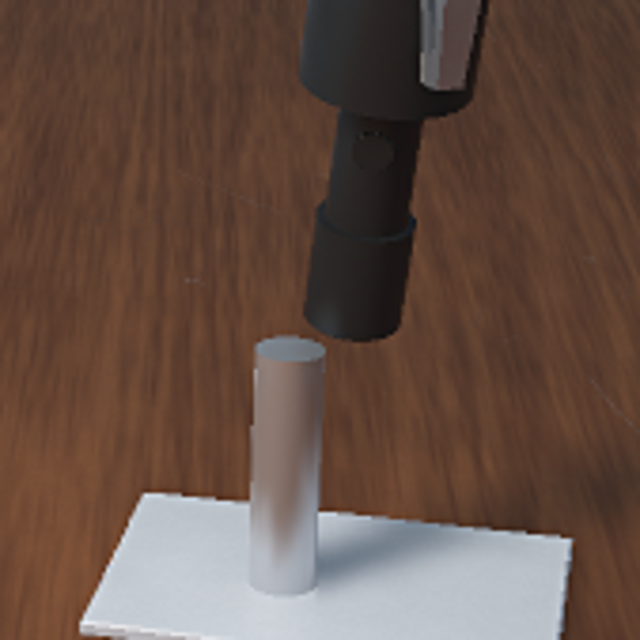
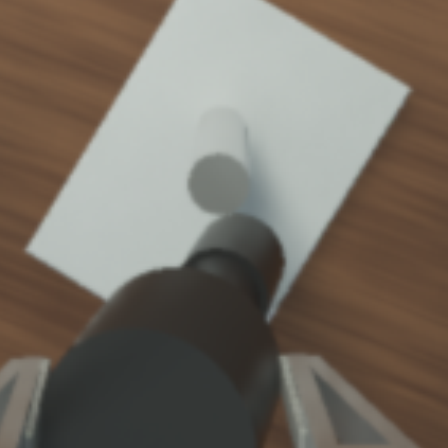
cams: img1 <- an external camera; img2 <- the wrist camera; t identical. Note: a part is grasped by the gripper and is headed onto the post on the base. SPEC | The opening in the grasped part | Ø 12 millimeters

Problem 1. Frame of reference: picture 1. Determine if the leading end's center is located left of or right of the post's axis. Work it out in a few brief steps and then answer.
Leading end at (351, 317), post at (290, 349)
Gap along the axis ≈ 2.9 mm
Pushed straight on, it lands at (350, 333)
Its miss has a component of 59.8 px right
Scale that way ≈ 5.98 px/mm
Offset = 59.8 / 5.98 = 10.0 mm
Answer: right
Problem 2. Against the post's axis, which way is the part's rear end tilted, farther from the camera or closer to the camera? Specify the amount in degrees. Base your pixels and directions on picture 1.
closer, 10°
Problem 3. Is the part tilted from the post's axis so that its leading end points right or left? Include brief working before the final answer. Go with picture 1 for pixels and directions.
Leading end at (351, 317)
50 mm back along its center line: (389, 54)
If it were straight, that would be at (364, 36)
The difference has a component of 25.6 px right
At about 6.22 px/mm, that's 25.6 / 6.22 = 4.1 mm
Its rear end leans asin(4.1 / 50) = 5° that way, so its leading end points left
Answer: left
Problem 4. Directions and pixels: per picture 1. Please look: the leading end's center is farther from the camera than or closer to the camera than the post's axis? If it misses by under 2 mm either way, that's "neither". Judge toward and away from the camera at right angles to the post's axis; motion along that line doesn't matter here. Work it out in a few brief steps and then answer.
Picture 1: leading end at (351, 317), post at (290, 349)
Picture 2: leading end at (240, 257), post at (218, 184)
Let g be the gap along the axis, d the offset away from picture 1's camera, and s the offset to the right in picture 1
s ≈ 10.0 mm
In picture 1 it looks 5.9 mm out along the axis: 0.93 g + 0.36 d = 5.9
In picture 2 it looks 4.9 mm across the axis (right is positive): 0.94 d - 0.35 s = 4.9
Solving: g = 2.9 mm, d = 8.9 mm
Answer: farther
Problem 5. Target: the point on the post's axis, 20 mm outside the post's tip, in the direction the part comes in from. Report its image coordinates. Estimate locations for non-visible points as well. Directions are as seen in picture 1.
(294, 238)
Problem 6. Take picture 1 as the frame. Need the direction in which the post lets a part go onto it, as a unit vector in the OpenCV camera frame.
[0.02, 0.95, 0.31]
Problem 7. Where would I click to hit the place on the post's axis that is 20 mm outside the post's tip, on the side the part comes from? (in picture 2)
(216, 216)
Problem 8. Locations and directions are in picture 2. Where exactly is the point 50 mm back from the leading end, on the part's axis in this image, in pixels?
(176, 379)
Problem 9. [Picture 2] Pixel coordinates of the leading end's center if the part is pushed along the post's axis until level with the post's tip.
(240, 252)
